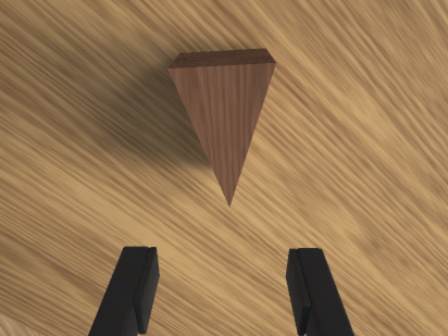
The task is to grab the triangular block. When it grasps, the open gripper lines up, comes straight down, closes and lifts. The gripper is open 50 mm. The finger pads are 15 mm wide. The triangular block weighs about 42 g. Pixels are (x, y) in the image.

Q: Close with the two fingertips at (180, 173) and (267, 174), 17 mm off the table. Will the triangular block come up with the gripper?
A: Yes.
